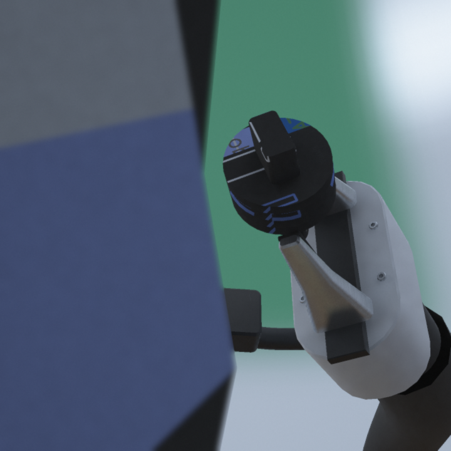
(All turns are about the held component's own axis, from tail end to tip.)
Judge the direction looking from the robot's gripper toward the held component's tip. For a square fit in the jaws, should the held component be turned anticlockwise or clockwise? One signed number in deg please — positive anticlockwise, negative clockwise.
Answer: 17
